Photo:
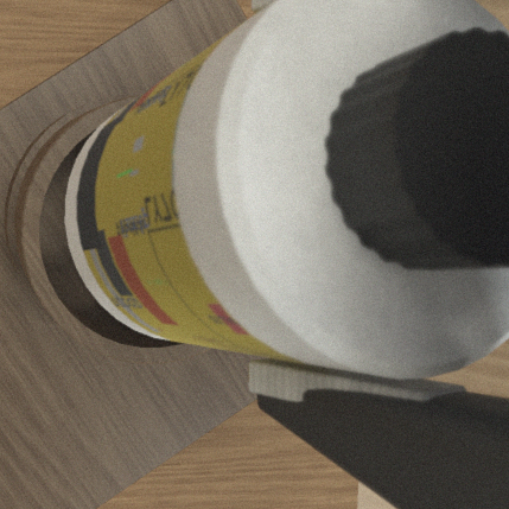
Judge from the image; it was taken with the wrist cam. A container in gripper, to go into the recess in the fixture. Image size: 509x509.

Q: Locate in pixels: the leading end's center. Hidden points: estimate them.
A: (179, 217)
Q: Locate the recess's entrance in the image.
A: (157, 231)
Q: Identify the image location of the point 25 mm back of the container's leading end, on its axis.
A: (234, 205)
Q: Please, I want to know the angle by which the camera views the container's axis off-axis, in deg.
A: 26.7
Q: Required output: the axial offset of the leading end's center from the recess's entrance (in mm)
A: 7.7
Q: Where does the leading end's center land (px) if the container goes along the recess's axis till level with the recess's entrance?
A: (169, 215)
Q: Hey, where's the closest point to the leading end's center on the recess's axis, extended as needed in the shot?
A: (166, 234)
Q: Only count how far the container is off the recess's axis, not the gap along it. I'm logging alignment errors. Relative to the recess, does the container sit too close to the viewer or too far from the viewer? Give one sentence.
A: It sits too far from the viewer.
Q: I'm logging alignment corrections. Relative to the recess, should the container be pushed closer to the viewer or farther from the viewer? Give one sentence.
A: It should be pushed closer to the viewer.
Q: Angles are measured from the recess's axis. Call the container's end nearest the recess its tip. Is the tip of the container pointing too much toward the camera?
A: Yes
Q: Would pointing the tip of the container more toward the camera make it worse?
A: Yes
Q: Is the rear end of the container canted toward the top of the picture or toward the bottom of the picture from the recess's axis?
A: up
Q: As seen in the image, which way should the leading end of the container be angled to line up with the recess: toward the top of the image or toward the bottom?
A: top
